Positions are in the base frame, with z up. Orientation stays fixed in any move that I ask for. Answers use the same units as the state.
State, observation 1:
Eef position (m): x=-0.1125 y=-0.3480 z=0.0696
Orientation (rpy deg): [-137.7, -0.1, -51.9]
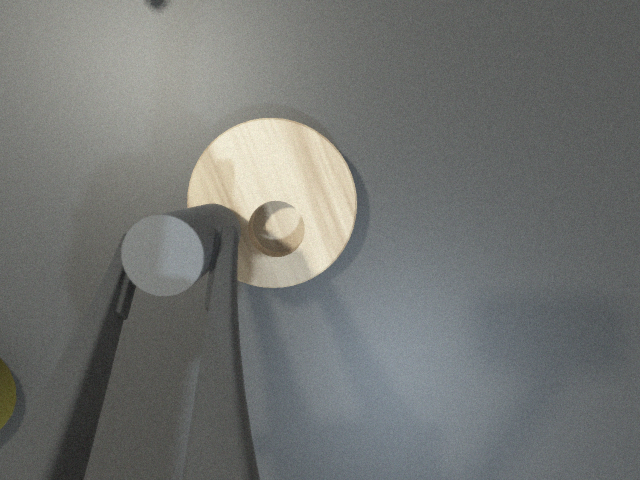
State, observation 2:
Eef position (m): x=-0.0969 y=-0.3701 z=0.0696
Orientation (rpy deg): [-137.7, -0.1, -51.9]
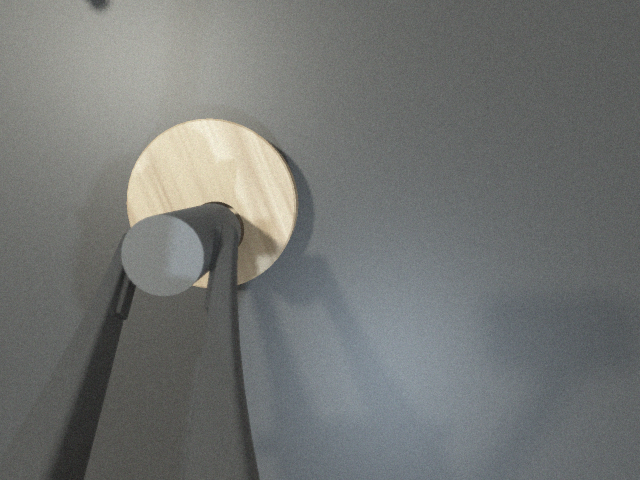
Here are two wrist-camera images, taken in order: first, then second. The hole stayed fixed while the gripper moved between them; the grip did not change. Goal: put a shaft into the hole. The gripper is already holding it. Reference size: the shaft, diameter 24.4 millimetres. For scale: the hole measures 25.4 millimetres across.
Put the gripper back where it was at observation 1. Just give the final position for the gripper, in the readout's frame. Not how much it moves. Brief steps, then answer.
Now at x=-0.0969 y=-0.3701 z=0.0696
Move by x=-0.0156 y=0.0221 z=0.0000
x: -0.0969 - 0.0156 = -0.1125
y: -0.3701 + 0.0221 = -0.3480
z: 0.0696 + 0.0000 = 0.0696
Answer: x=-0.1125 y=-0.3480 z=0.0696
